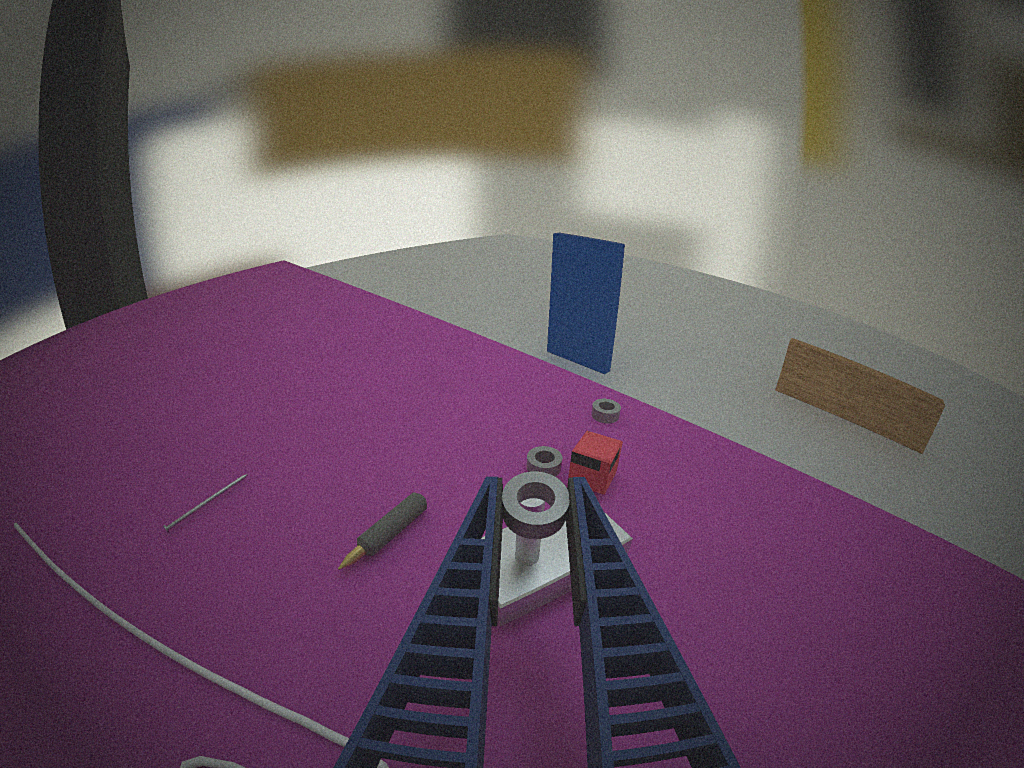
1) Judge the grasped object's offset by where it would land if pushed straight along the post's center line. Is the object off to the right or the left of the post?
It's off to the right.

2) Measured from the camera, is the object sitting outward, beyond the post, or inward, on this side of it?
Inward

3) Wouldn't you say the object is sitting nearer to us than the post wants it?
Yes

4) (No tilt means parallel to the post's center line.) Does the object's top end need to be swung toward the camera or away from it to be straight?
The top end needs to be swung away from the camera.
